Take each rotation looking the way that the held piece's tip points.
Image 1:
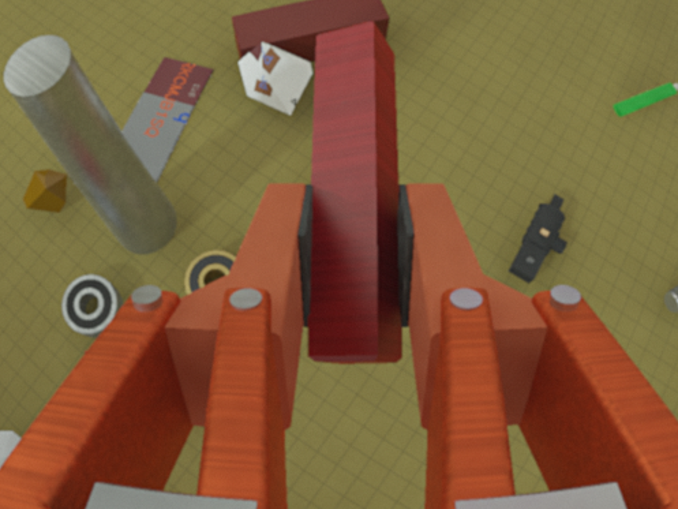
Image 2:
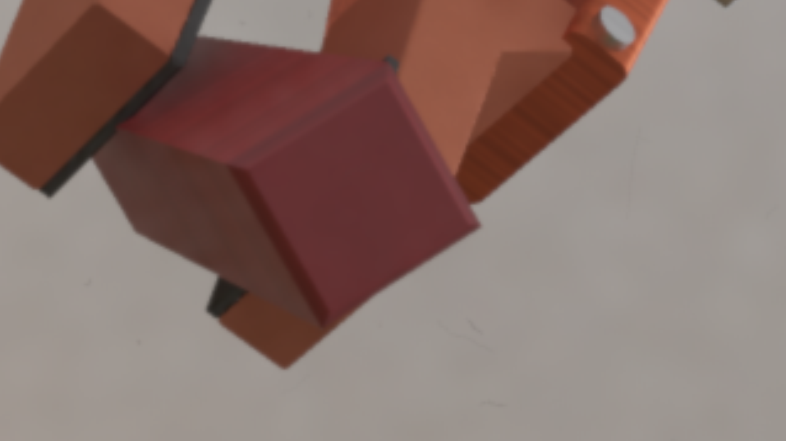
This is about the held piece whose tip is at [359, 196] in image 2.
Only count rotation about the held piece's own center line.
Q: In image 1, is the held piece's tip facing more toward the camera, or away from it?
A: away
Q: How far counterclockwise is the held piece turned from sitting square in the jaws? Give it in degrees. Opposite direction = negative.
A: +22.9
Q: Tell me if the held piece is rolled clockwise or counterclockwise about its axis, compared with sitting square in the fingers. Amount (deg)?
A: counterclockwise, 22.9°
